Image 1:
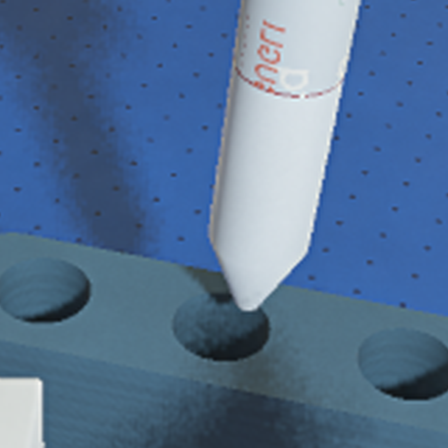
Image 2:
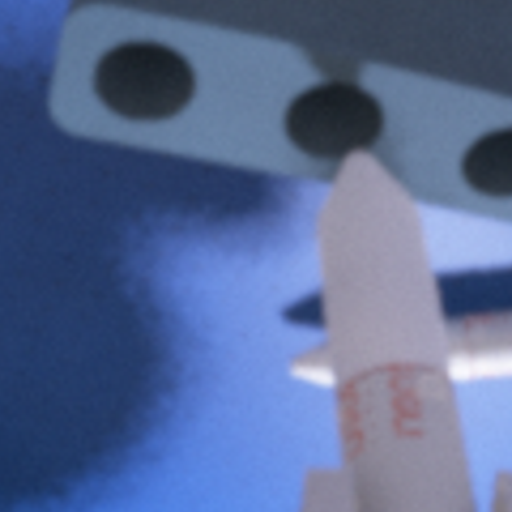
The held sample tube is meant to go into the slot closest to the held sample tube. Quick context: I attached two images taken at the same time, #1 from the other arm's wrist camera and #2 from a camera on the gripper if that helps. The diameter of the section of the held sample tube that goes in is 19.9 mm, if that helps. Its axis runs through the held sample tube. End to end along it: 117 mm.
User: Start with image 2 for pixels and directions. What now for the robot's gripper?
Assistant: Tilt the held sample tube's tail end 3 degrees left, pivoting on its tip. Shift the held sample tube 4.2 mm left and 2.8 mm towards the camera. Then push it straight in.
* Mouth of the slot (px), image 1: (221, 325)
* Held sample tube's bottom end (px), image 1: (247, 301)
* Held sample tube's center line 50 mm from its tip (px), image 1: (282, 102)
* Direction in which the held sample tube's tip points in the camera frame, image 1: [-0.08, 0.75, 0.66]
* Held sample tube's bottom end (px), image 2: (358, 160)
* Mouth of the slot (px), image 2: (334, 122)
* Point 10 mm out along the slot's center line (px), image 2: (336, 154)
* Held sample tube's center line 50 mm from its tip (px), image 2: (389, 361)
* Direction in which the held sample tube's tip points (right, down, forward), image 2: [-0.06, -0.80, 0.60]
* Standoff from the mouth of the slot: 9.2 mm
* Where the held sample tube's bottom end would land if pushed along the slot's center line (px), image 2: (355, 130)
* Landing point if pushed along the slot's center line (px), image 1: (243, 333)

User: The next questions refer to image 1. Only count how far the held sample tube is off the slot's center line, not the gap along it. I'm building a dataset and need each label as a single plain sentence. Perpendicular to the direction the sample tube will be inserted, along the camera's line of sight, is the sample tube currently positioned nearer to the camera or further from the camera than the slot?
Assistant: It is positioned nearer to the camera.
